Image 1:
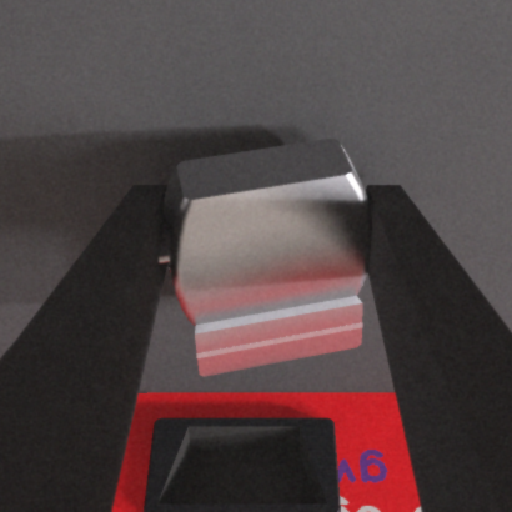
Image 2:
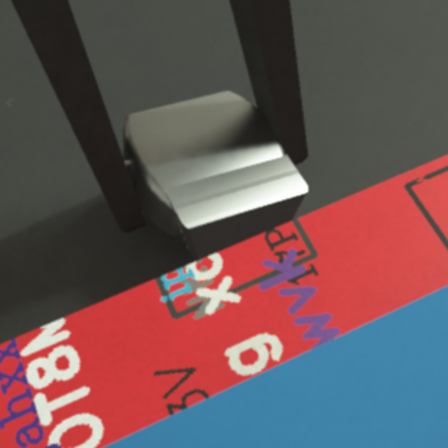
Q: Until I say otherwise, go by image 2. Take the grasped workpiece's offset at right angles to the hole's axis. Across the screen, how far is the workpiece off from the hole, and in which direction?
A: 5 mm to the right
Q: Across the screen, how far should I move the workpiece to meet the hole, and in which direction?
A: 5 mm to the left
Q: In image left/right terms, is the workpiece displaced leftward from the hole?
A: No
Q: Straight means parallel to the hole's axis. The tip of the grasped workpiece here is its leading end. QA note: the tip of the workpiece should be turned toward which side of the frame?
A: Left
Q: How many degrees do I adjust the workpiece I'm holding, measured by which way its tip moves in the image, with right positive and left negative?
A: -2°
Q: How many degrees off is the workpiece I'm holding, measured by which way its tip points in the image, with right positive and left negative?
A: 2°
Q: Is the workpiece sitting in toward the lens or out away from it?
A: out
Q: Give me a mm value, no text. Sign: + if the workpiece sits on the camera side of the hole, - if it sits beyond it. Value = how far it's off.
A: -7
